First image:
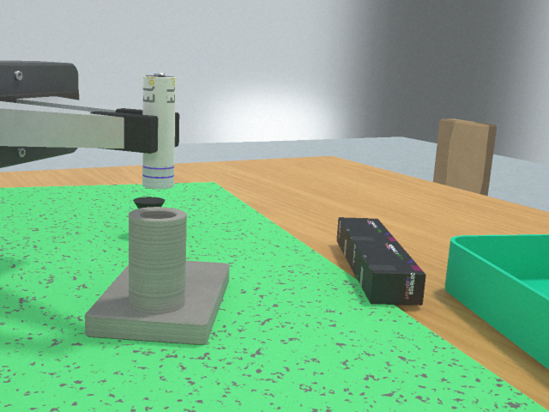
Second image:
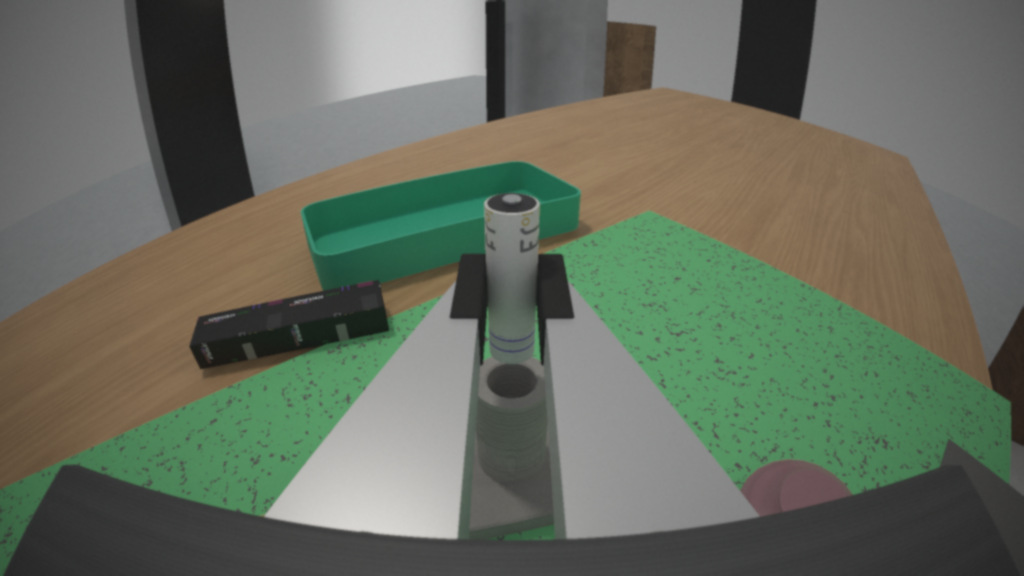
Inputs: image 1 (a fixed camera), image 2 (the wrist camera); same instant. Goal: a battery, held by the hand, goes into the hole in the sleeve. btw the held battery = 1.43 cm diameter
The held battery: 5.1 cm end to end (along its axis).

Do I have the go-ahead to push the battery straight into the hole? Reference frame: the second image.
Yes. It's lined up and straight, so guide it straight in.
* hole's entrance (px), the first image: (157, 213)
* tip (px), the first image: (158, 186)
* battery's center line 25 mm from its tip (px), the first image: (158, 132)
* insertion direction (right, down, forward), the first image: [-0.05, 0.97, 0.23]
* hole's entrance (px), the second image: (511, 378)
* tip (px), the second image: (511, 349)
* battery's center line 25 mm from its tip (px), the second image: (511, 283)
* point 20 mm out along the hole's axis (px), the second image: (512, 332)
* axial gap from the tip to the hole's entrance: 13.0 mm
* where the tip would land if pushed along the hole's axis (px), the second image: (511, 378)
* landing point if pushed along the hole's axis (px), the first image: (158, 213)

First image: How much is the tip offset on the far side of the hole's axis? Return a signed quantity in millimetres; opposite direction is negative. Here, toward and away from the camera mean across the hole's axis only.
0.0
